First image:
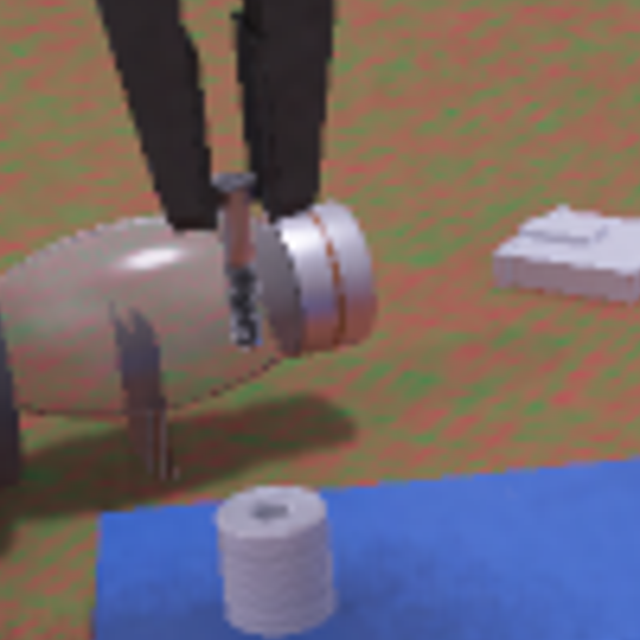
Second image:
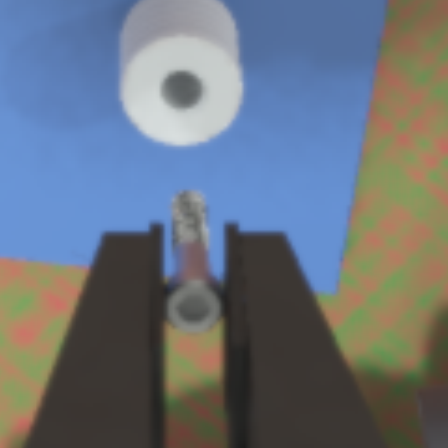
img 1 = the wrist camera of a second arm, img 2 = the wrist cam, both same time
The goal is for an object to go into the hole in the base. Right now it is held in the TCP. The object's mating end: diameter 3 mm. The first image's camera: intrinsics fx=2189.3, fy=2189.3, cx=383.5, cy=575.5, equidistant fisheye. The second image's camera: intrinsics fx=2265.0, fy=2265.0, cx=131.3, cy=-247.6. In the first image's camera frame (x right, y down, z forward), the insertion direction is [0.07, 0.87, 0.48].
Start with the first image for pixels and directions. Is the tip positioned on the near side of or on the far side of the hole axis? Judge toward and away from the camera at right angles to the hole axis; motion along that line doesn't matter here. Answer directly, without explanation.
far side
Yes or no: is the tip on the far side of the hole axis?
yes
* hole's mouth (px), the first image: [270, 508]
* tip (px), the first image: [248, 342]
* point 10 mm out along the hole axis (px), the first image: [260, 415]
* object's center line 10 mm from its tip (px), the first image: [238, 244]
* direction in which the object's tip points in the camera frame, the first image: [0.07, 0.86, 0.50]
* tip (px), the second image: [188, 204]
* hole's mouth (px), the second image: [181, 93]
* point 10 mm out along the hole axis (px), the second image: [184, 146]
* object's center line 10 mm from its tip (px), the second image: [191, 265]
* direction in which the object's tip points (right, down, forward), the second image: [0.00, -0.29, 0.96]
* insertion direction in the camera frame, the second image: [0.00, -0.32, 0.95]
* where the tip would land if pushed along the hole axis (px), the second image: [184, 109]
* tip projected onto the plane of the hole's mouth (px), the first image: [265, 501]
